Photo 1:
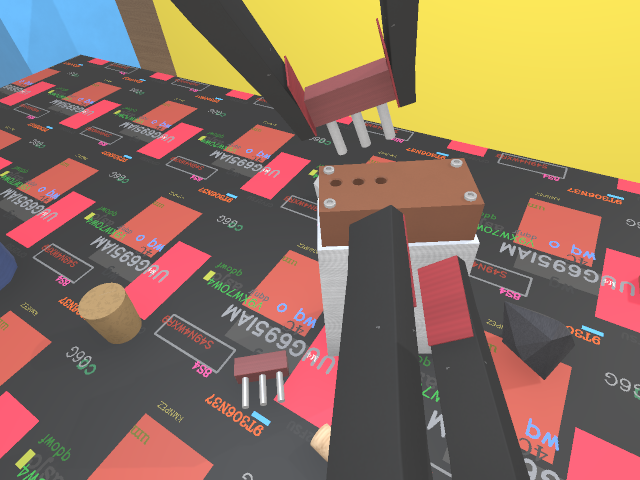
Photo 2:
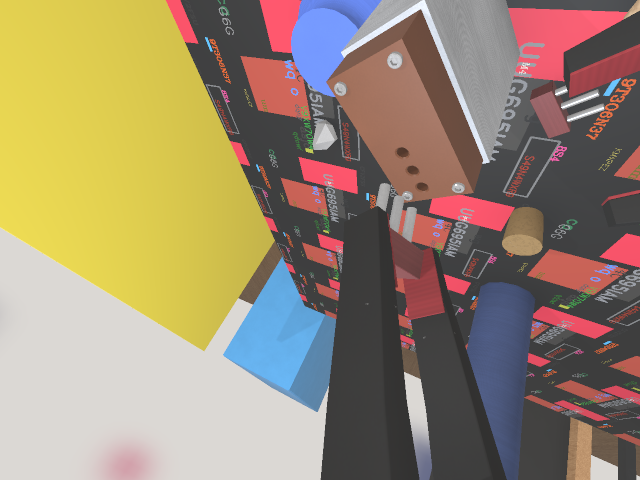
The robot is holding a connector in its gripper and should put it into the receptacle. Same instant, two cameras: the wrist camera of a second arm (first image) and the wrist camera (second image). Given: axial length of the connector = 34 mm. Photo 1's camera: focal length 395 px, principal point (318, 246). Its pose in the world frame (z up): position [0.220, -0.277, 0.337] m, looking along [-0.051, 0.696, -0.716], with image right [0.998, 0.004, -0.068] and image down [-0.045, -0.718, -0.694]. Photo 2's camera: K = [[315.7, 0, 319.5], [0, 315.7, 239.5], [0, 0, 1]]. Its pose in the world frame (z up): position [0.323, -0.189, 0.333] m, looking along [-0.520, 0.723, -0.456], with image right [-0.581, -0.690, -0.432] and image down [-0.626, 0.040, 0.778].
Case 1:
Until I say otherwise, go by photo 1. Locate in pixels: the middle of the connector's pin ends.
(366, 144)
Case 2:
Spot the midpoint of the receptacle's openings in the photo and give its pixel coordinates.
(358, 180)
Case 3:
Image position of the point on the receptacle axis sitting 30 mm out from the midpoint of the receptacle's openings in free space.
(358, 129)
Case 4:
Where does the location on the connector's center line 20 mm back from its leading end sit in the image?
(353, 107)
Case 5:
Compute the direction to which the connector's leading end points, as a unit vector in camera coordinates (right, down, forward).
[0.36, 0.65, 0.67]
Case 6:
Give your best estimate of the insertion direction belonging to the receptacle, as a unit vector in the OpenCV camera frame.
[0.07, 0.69, 0.72]
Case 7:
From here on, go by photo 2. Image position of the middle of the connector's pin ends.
(399, 198)
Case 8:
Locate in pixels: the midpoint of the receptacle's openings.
(412, 171)
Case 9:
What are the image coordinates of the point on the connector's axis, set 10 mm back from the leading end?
(395, 217)
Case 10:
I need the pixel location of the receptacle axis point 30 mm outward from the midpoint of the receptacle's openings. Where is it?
(393, 214)
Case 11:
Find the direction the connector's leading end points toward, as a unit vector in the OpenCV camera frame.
[0.24, -0.93, 0.28]
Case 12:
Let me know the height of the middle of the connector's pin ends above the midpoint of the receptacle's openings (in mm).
23
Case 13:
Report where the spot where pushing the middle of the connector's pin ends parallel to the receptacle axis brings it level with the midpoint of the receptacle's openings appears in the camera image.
(413, 165)
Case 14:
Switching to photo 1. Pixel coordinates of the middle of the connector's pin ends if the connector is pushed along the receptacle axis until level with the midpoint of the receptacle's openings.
(365, 183)
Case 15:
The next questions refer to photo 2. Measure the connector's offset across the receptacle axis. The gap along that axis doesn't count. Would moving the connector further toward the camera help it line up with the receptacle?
No
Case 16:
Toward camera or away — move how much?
4 mm away from the camera.
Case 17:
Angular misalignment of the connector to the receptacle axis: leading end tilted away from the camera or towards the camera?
Towards
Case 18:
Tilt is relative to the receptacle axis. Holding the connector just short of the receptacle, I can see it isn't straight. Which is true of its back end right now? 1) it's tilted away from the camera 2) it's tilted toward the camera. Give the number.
1
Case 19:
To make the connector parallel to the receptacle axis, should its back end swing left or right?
Left
